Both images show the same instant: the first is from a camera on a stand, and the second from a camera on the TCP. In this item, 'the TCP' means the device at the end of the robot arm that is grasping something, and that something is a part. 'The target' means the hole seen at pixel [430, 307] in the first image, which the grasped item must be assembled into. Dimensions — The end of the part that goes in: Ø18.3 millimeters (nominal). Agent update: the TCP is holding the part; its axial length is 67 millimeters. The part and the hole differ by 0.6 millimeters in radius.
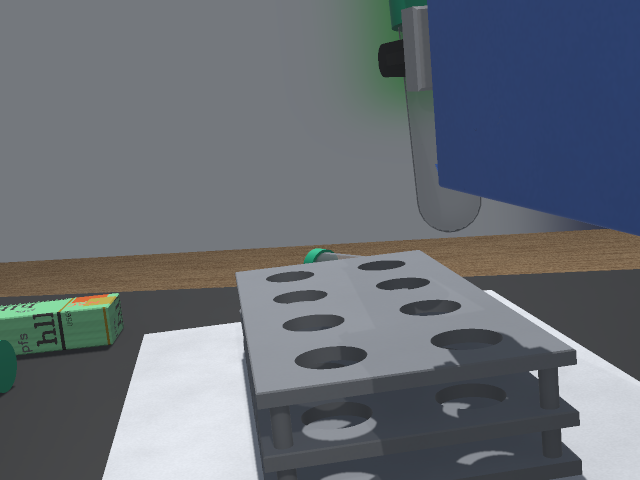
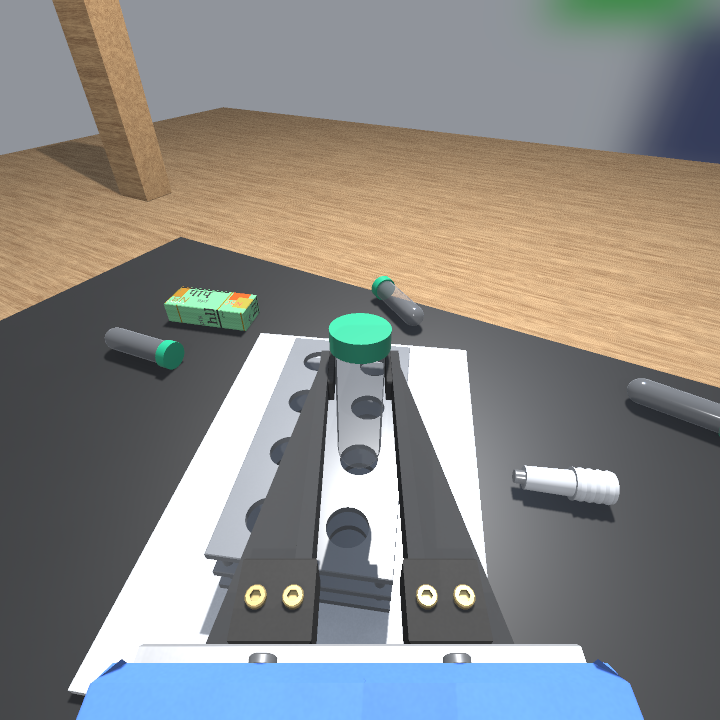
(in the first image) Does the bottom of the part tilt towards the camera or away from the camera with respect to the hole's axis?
Towards

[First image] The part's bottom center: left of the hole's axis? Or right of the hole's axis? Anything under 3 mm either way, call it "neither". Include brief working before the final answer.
Bottom at (452, 231), hole at (430, 307)
Gap along the axis ≈ 27.0 mm
Pushed straight in, it lands at (459, 322)
Its miss has a component of 27.6 px right
Scale that way ≈ 3.32 px/mm
Offset = 27.6 / 3.32 = 8.3 mm
So: Right

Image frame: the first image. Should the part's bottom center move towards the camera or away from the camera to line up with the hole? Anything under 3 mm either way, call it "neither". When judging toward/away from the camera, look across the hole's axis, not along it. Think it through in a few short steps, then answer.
The first image: bottom at (452, 231), hole at (430, 307)
The second image: bottom at (359, 460), hole at (358, 459)
Let g be the gap along the axis, d the offset away from the first image's camera, and s the offset to the right in the first image
s ≈ 8.3 mm
In the first image it looks 21.2 mm out along the axis: 0.97 g + 0.25 d = 21.2
In the second image it looks -0.7 mm out along the axis: 0.6 g + 0.73 d - 0.31 s = -0.7
Solving: g = 26.9 mm, d = -19.5 mm
So: Away

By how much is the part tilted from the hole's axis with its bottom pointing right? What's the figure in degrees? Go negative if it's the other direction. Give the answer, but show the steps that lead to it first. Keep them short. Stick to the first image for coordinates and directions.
Bottom at (452, 231)
10 mm back along its center line: (448, 196)
If it were straight, that would be at (449, 197)
The difference has a component of 1.1 px left
At about 3.55 px/mm, that's 1.1 / 3.55 = 0.3 mm
Its tail end leans asin(0.3 / 10) = 2° that way, so its bottom points right
So: 2

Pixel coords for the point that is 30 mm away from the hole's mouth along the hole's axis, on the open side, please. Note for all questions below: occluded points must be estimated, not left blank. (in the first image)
(422, 213)

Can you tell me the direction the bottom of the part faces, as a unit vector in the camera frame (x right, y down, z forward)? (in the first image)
[0.12, 0.99, 0.07]

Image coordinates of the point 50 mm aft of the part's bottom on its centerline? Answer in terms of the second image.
(359, 367)

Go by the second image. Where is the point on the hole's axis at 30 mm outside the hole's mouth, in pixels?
(359, 419)

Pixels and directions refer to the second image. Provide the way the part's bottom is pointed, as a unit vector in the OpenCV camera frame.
[-0.01, 0.83, 0.56]

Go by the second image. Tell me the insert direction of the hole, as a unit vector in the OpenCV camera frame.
[0.00, 0.77, 0.64]

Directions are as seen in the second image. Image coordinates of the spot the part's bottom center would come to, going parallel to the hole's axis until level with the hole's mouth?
(359, 495)

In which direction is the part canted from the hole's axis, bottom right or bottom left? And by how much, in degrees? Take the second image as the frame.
0°
